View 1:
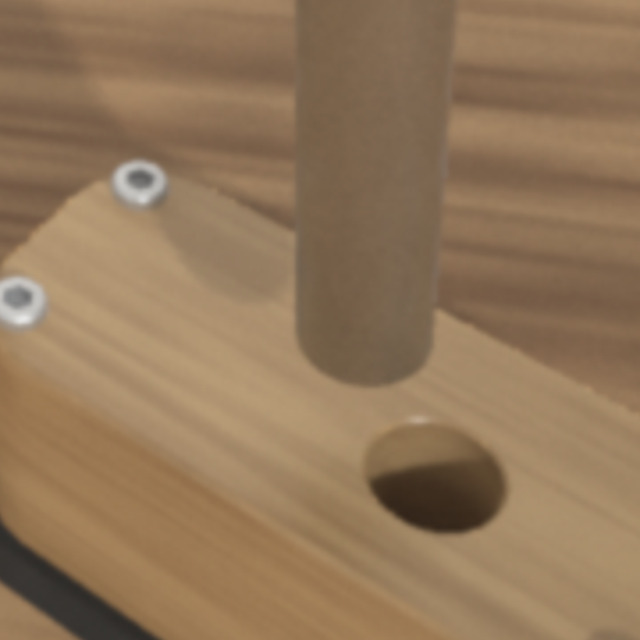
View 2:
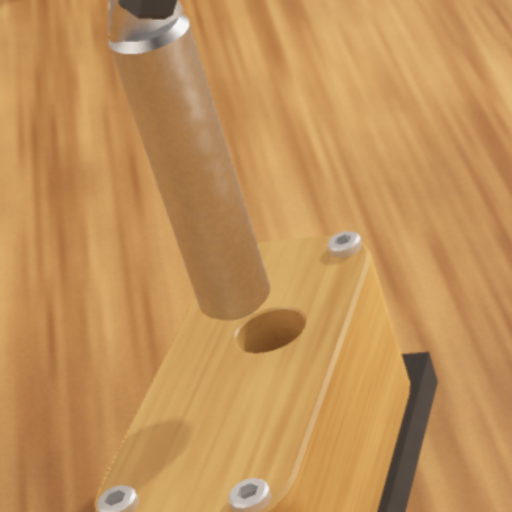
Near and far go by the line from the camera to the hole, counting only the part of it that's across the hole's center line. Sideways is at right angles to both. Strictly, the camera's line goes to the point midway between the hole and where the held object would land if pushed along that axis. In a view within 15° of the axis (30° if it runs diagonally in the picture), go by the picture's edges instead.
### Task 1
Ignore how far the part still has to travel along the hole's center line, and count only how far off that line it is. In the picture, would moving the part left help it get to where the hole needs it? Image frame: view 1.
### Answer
No

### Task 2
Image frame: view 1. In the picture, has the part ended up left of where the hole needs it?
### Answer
Yes

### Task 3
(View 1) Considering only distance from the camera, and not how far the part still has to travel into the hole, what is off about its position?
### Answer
It is too far from the camera

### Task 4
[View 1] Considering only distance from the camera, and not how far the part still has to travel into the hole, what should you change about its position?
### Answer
Move it closer to the camera

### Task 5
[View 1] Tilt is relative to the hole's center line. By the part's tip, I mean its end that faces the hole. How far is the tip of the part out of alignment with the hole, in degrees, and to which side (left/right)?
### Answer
5 degrees, right

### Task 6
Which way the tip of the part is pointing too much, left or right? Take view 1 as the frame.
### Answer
It points too much to the right.
